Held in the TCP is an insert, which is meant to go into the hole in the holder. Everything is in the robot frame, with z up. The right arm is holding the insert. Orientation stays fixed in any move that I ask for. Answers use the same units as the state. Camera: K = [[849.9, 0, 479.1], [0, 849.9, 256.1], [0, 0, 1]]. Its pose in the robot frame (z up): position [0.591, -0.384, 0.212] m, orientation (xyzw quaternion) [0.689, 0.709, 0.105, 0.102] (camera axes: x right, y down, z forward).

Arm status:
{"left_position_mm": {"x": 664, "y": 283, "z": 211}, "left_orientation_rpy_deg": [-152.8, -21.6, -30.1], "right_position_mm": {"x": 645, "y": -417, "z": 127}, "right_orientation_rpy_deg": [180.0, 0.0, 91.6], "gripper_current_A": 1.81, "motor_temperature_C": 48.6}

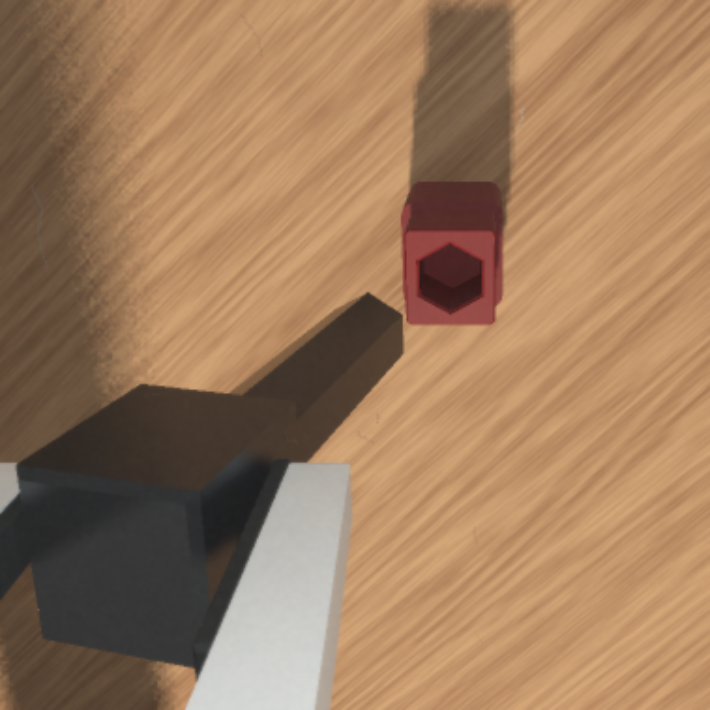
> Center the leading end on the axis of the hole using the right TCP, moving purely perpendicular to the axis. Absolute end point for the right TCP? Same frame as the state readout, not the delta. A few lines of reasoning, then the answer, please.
Now at {"x": 645, "y": -417, "z": 127}
Move by {"x": 0, "y": 13, "z": 0}
x: 645 + 0 = 645
y: -417 + 13 = -404
z: 127 + 0 = 127
Answer: {"x": 645, "y": -404, "z": 127}
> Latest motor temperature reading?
48.6 C
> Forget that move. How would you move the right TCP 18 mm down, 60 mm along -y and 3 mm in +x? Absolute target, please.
{"x": 648, "y": -477, "z": 109}
